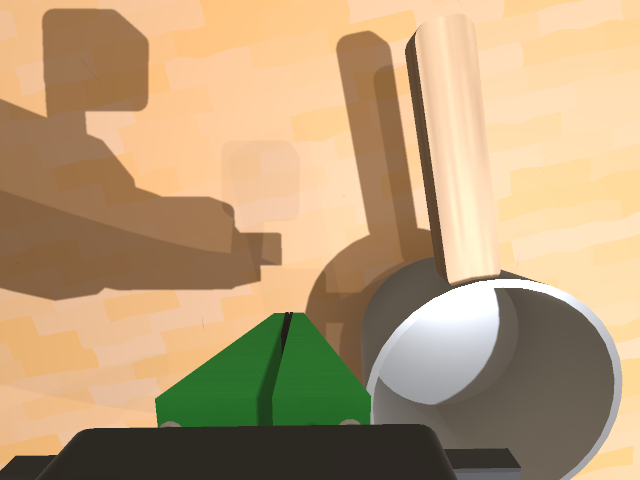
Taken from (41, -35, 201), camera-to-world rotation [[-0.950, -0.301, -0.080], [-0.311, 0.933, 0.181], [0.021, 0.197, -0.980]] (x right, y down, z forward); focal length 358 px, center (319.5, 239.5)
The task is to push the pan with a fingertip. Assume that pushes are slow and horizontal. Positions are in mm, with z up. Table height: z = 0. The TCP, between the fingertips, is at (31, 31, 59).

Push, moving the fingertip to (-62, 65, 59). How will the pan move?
It slides, and turns counterclockwise by about 45° (seen from above).
